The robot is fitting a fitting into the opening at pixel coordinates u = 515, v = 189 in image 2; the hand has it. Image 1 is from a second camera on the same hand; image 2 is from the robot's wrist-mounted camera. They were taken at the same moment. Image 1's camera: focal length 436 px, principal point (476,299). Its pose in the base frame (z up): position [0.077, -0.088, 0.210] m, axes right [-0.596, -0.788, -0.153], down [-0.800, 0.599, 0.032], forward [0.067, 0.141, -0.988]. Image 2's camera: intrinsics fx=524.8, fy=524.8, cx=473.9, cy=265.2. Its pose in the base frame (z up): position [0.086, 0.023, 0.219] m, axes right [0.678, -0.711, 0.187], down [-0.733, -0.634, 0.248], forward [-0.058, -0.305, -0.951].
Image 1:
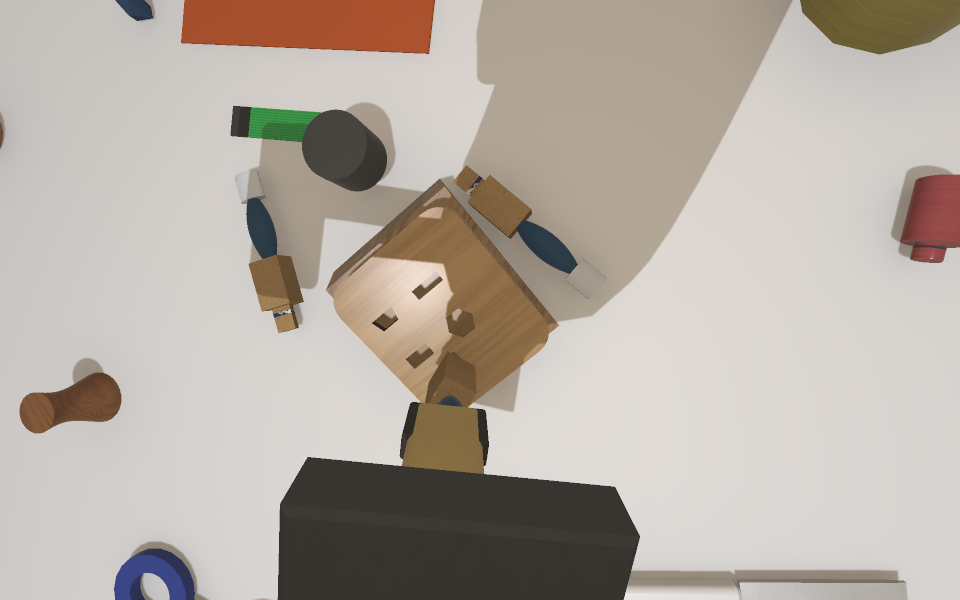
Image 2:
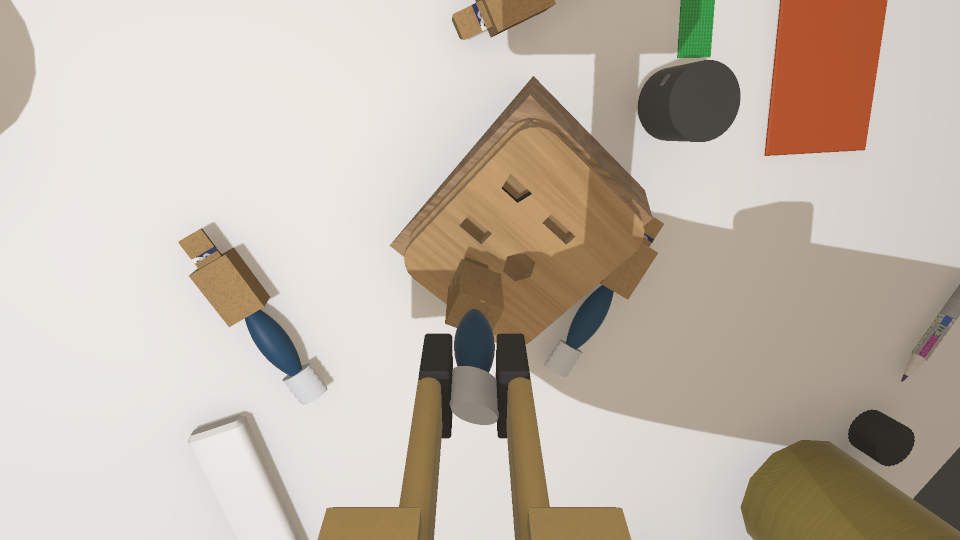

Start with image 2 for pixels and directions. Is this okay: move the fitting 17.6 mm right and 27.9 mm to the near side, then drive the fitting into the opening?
Not yet. Turn the fitting 20 degrees clockwise, as seen from its tail end. Then make that move, and slide it straight in.
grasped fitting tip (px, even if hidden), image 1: (452,362)
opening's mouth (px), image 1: (386,320)
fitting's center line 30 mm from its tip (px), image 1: (450,394)
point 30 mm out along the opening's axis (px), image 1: (371,345)
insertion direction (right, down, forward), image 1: [-0.02, -0.24, 0.97]
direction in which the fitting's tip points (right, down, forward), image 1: [-0.02, -0.24, 0.97]
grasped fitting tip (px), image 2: (474,265)
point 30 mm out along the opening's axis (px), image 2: (522,220)
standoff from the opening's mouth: 1.7 mm
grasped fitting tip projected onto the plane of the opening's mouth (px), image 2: (474,263)
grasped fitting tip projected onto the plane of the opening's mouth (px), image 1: (452,360)

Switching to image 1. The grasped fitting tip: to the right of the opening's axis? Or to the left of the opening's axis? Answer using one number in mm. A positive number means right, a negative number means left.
+31.7

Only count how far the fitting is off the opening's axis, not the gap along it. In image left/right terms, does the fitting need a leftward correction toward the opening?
Yes
